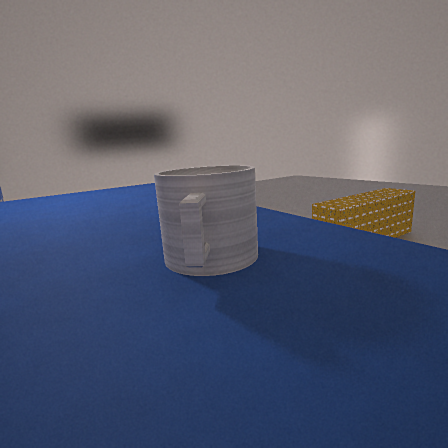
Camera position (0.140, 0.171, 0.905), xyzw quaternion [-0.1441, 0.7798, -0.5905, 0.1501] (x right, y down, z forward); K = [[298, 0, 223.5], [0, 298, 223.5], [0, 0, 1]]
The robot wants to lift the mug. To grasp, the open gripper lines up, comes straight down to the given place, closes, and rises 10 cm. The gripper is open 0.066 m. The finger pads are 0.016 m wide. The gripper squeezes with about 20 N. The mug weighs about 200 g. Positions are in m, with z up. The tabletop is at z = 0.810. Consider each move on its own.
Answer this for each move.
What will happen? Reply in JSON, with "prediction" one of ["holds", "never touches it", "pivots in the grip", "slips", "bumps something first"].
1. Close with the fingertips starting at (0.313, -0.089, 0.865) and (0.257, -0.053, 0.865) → {"prediction": "holds"}
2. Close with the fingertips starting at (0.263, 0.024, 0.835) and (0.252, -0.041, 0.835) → {"prediction": "holds"}
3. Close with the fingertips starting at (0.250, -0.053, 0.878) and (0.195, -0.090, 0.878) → {"prediction": "holds"}
